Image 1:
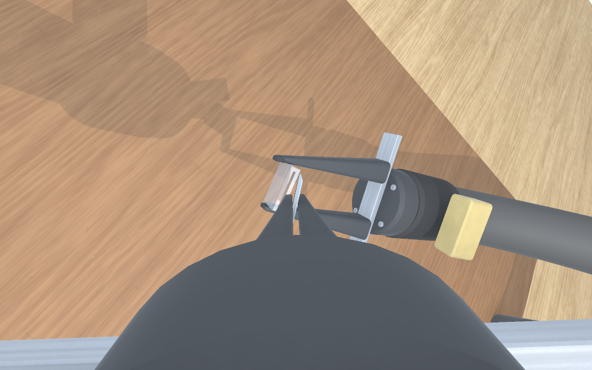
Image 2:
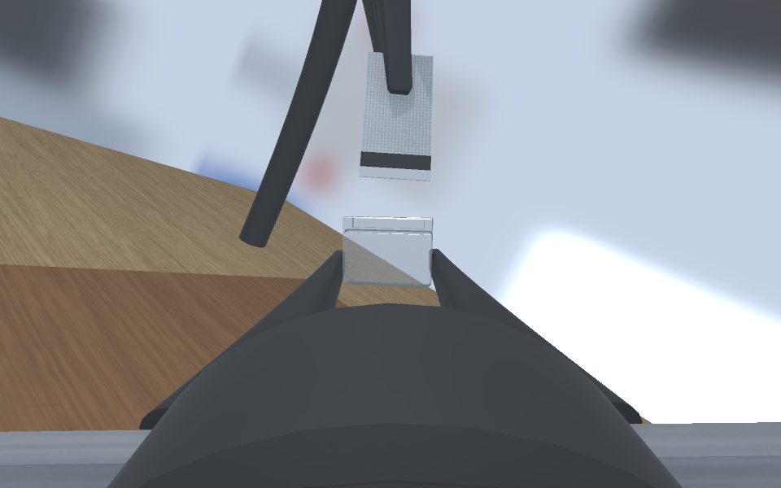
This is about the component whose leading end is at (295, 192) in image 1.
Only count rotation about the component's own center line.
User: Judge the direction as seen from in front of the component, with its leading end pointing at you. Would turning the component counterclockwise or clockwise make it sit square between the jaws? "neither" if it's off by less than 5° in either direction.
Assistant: Clockwise
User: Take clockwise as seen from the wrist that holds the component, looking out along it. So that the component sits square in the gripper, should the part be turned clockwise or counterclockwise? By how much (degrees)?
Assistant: 15° counterclockwise
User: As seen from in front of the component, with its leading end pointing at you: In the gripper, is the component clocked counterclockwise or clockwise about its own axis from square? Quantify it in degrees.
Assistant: 15° counterclockwise
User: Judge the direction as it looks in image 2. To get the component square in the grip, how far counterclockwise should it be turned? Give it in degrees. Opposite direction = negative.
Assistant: -15
